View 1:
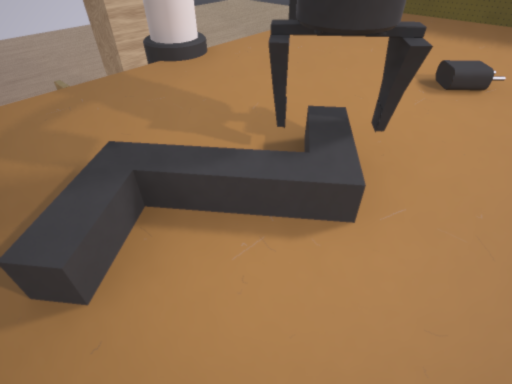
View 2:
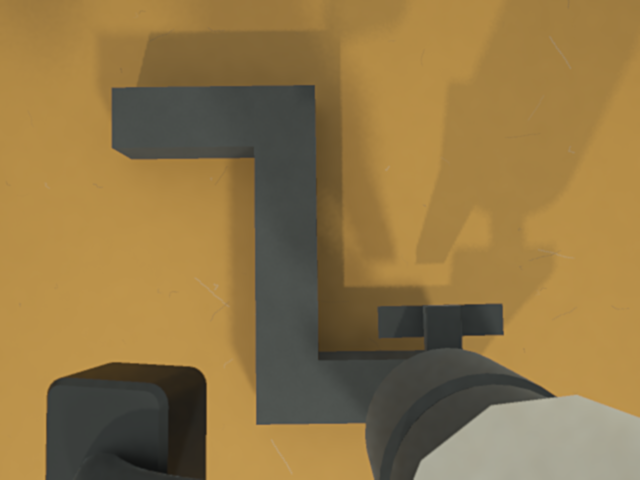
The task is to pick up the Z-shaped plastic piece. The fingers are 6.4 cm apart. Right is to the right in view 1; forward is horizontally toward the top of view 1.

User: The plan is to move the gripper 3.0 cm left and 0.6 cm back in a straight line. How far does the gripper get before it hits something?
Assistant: About 1.9 cm
